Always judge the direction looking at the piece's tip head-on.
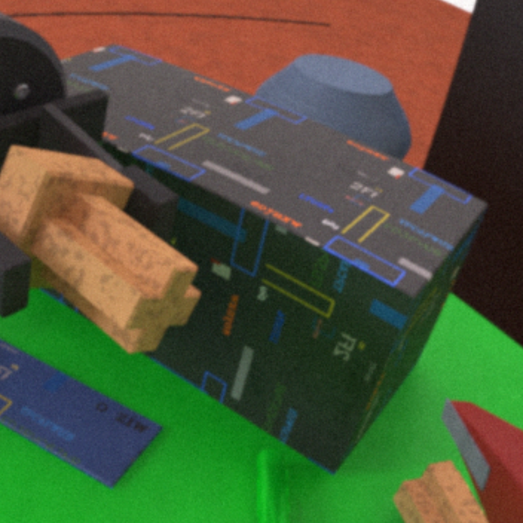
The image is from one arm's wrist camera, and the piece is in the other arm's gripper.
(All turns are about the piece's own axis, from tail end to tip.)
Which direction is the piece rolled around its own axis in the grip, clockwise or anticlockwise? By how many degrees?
24 deg clockwise

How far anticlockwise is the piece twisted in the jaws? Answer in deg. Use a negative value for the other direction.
-24
